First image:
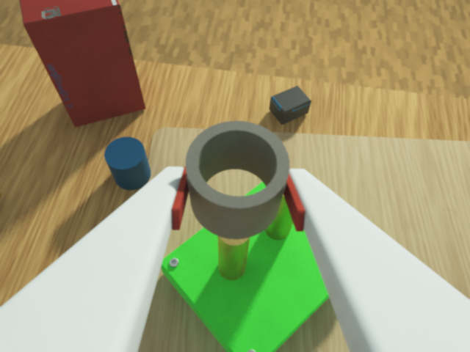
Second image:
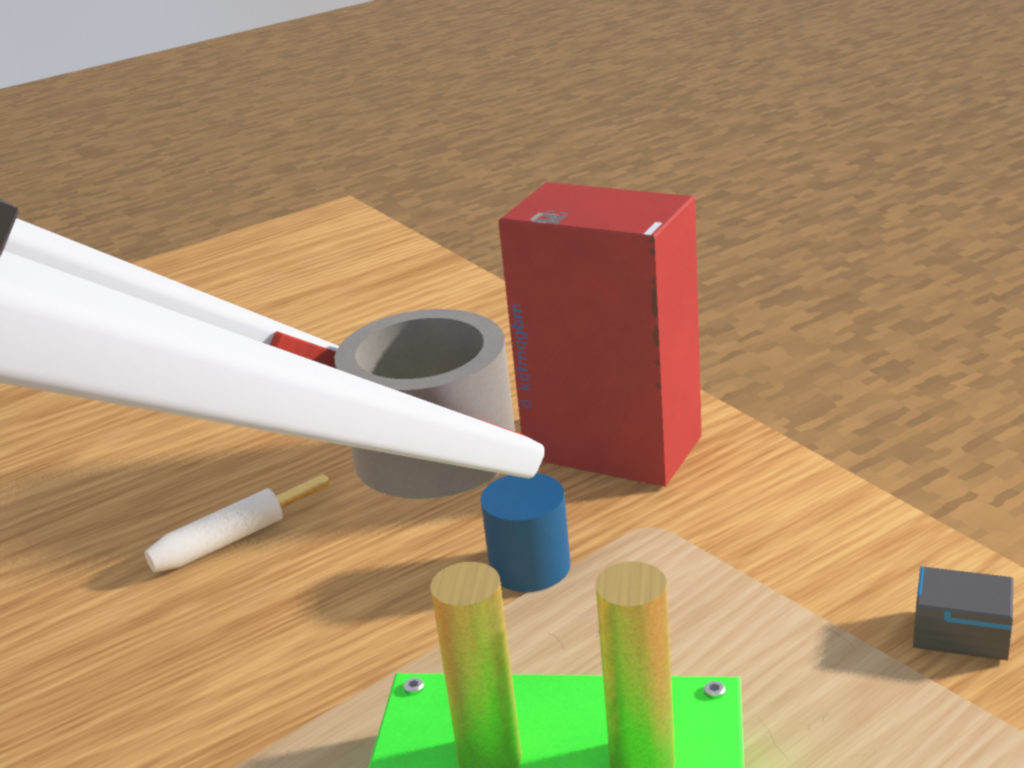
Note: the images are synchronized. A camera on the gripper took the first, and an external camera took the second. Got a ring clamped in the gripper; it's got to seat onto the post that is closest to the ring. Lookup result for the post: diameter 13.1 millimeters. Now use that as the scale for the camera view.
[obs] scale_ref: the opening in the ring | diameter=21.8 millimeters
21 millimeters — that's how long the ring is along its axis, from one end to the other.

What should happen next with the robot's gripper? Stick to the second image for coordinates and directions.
It's lined up and straight, so push it straight on.
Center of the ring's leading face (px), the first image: (235, 197)
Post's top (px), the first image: (234, 229)
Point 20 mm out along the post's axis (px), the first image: (235, 205)
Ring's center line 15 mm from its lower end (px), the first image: (236, 173)
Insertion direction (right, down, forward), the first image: [-0.03, 0.52, 0.85]
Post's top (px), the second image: (465, 583)
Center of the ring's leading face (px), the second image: (435, 453)
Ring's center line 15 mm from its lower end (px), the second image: (424, 379)
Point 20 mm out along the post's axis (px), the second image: (452, 495)
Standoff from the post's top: 29.9 mm
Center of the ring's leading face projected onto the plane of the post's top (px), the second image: (455, 587)
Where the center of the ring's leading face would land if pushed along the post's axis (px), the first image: (233, 234)
